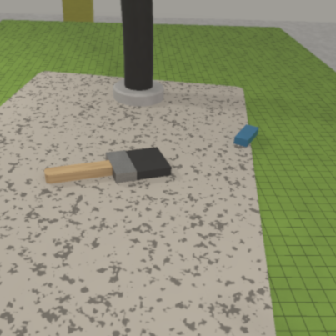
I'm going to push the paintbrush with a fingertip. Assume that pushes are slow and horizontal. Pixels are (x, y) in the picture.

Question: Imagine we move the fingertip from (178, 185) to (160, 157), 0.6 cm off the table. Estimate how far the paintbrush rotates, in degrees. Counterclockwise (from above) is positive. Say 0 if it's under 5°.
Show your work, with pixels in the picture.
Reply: In the picture, it goes mostly up.
The center of mass is at (118, 166).
The push's line passes right of the center of mass.
Pushing up, right of the center of mass, turns it counterclockwise.
Answer: 26
